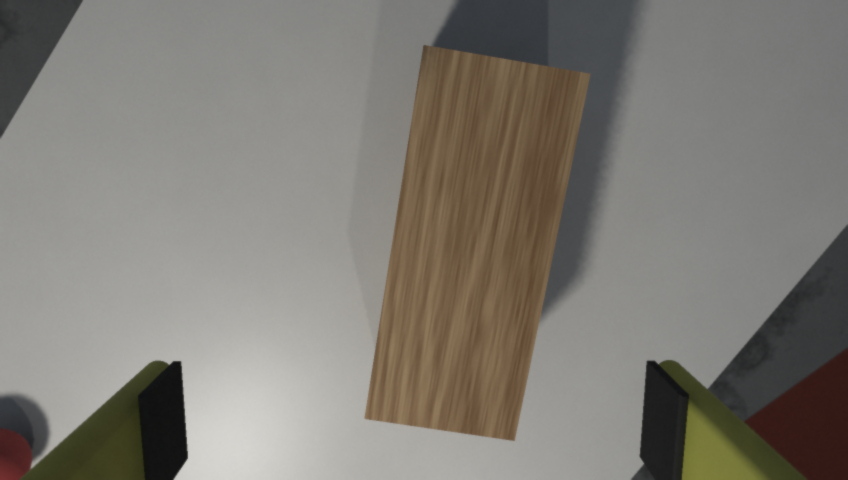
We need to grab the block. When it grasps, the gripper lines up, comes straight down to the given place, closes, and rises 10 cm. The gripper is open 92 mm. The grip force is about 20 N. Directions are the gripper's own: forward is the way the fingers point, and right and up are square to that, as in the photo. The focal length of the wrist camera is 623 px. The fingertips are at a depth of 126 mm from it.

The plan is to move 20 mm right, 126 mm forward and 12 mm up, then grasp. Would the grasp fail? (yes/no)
no
